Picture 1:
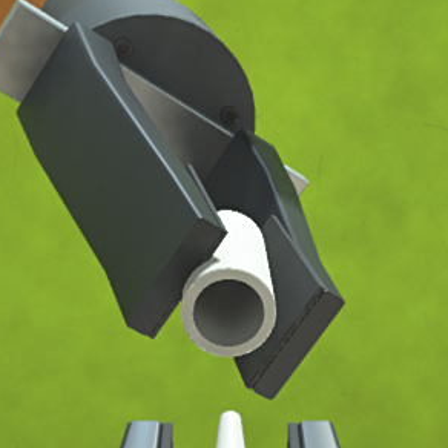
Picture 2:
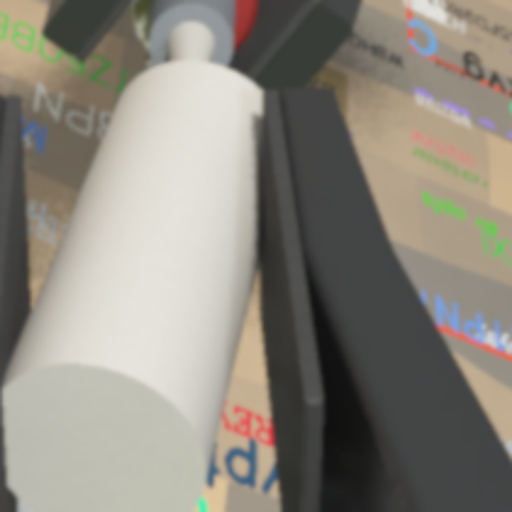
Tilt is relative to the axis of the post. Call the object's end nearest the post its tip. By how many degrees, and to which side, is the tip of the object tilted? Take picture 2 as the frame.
10° to the right
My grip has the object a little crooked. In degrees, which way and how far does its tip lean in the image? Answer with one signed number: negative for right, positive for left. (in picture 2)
-10°
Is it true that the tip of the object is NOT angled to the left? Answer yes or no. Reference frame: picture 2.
yes
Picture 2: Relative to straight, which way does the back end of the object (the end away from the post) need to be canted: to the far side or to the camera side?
Camera side
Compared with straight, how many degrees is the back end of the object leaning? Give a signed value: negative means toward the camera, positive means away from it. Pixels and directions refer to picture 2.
+17°
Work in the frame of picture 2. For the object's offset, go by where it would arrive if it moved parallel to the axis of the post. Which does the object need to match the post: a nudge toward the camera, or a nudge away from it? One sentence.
It needs a nudge away from the camera.
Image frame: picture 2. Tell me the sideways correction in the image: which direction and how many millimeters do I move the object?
Left, 1.2 mm
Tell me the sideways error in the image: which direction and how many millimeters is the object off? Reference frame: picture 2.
Right, 1.2 mm
